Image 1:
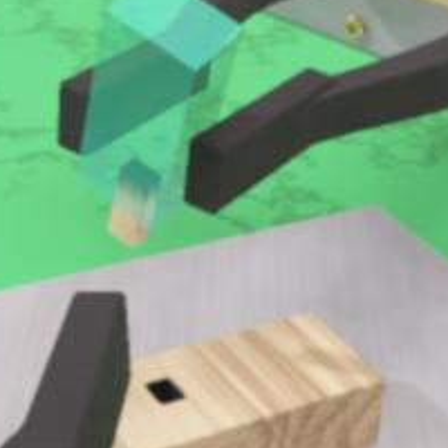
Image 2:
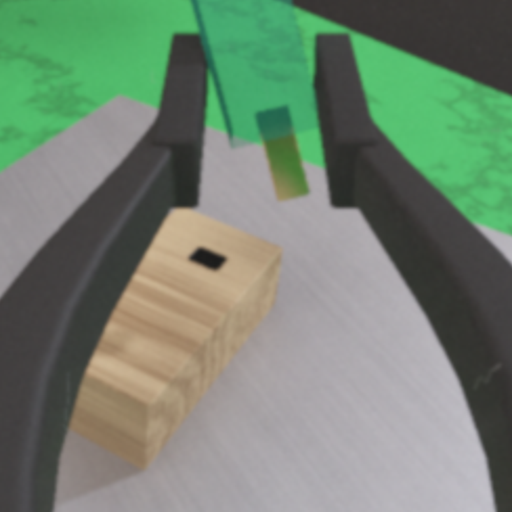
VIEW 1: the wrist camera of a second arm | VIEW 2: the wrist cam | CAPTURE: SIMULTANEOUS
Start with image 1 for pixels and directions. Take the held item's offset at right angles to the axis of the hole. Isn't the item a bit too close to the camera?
No

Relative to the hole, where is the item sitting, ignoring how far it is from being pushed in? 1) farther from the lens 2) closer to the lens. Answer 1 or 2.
1

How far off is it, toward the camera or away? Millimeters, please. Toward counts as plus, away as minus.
-14.2 mm

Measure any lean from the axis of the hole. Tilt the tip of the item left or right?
Right

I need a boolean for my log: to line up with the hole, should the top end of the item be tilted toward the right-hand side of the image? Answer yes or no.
no

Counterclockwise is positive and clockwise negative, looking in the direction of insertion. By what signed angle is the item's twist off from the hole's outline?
+29°

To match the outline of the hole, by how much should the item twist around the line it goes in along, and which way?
Clockwise, 29°.

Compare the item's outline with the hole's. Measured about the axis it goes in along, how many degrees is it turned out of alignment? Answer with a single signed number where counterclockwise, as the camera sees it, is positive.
+29 degrees

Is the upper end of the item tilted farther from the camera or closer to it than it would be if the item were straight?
closer

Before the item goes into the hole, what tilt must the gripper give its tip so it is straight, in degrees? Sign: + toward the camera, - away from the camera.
+23°

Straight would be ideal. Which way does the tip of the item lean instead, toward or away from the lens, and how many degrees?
Away from the lens, 23°

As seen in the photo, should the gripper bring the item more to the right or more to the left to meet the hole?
It should bring it more to the right.

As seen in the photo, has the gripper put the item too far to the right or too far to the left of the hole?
It has put it too far to the left.
